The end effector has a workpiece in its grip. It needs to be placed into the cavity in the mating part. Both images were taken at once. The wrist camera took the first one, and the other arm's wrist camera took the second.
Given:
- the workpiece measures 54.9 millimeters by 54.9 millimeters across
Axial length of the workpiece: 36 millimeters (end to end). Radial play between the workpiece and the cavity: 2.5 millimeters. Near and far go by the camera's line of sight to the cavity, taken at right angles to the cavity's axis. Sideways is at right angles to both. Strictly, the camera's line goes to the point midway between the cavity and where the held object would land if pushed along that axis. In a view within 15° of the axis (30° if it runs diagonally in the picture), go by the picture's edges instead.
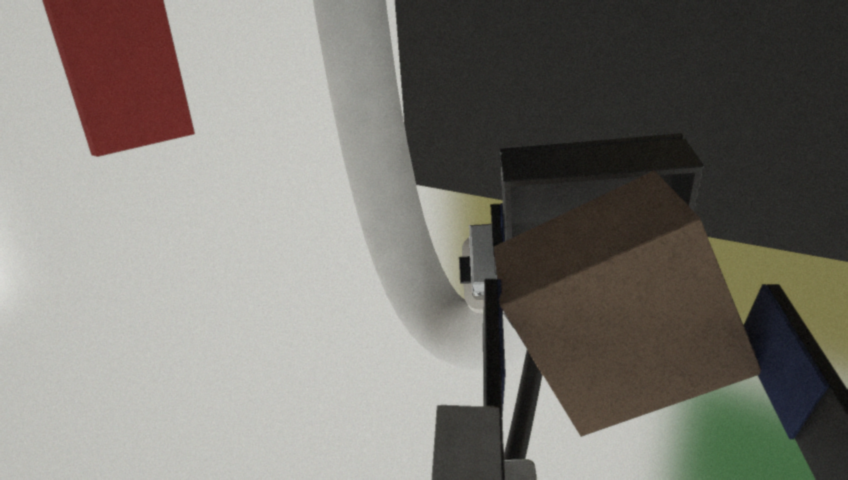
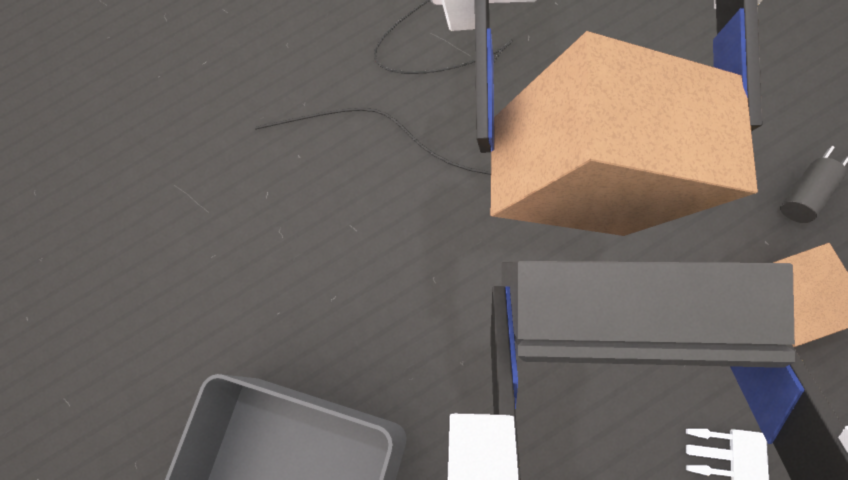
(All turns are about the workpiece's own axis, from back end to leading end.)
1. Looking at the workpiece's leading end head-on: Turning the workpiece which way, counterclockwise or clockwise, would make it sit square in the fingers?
Counterclockwise
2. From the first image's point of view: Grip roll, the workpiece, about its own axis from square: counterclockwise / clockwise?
Counterclockwise
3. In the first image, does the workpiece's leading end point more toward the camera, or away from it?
Away
